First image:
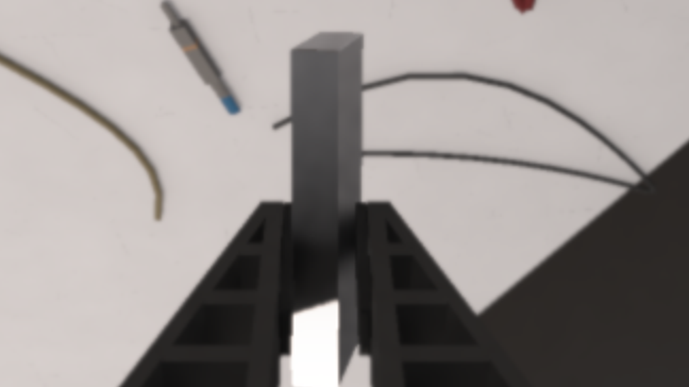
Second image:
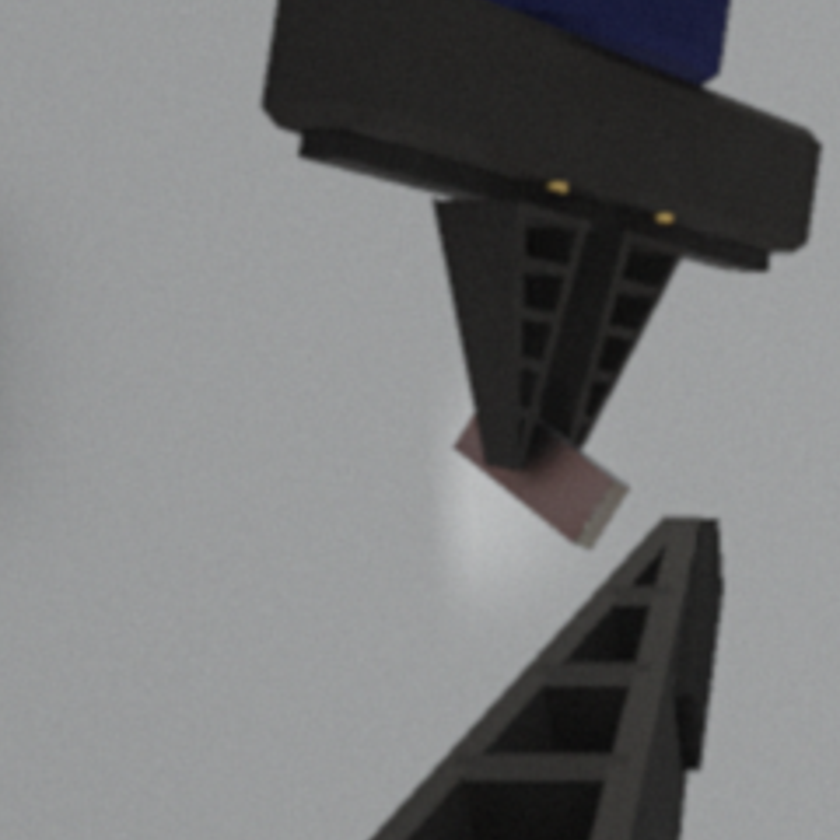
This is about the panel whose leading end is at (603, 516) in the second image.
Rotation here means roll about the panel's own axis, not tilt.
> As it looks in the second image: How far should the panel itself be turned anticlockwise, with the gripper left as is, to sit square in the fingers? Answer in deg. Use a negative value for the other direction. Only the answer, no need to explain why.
13
